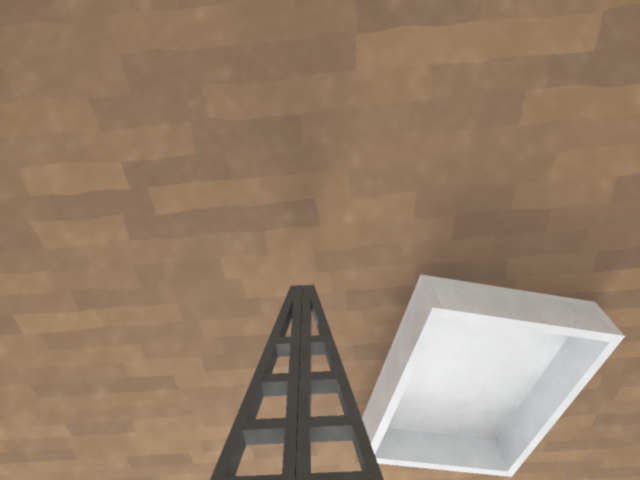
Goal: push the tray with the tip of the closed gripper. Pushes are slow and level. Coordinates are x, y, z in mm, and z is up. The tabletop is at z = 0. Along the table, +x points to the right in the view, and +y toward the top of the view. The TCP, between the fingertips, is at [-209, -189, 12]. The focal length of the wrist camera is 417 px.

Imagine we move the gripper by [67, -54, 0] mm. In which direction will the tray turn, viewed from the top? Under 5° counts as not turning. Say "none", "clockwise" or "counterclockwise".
none

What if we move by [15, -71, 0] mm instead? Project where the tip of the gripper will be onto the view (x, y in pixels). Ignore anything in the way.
[337, 404]

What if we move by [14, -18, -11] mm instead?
[335, 306]

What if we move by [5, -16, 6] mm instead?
[314, 330]
